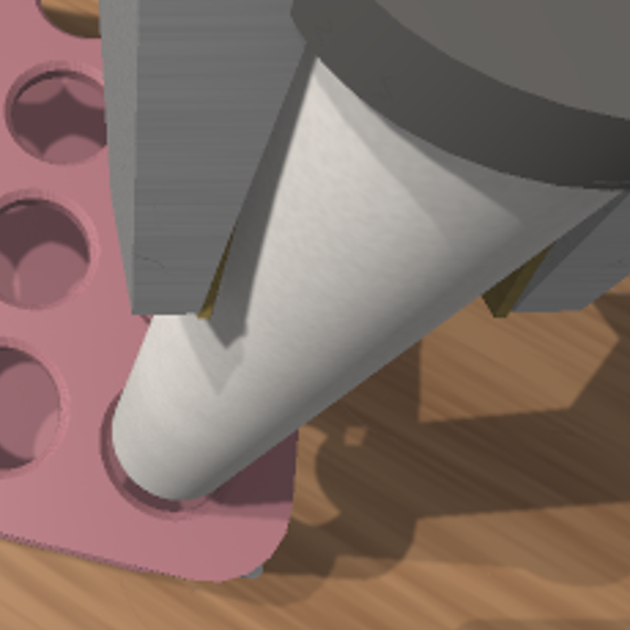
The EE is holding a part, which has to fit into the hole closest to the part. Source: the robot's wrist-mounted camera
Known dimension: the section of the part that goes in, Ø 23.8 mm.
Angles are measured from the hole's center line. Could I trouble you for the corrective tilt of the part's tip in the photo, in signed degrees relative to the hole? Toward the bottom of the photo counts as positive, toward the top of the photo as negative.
-4.4°
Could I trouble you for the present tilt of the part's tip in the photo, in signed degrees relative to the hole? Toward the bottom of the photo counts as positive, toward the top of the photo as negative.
+4.4°
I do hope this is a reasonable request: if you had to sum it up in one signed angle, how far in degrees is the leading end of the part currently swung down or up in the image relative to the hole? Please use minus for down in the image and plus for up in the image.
-4.4°
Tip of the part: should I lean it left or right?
Left.
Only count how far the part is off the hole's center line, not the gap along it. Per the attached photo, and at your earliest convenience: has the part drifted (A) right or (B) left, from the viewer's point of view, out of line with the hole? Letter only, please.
B
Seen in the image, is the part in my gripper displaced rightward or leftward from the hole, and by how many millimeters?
Leftward, 3 mm
